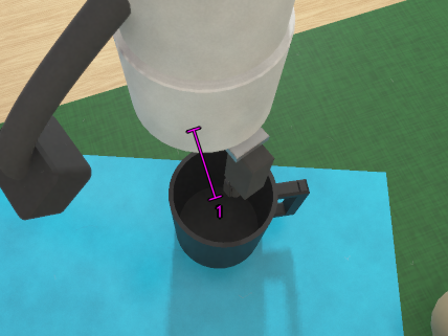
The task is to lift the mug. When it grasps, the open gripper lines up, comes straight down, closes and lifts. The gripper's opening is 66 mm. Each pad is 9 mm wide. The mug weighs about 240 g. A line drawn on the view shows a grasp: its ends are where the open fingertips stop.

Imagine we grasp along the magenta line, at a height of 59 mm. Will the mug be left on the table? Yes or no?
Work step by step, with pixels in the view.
Open fingertips: [193, 129] and [215, 197]
Way in: clear.
The fingers overlap it by 36 mm from their tips.
Width at the pads: 4 mm
Once gripped, the pads press on it about 5° from head-on.
Weight: about 240 g
Center of mass: [226, 212], 40 mm horizontally from the middle of where it's gripped
The pads can hold that.
Answer: No
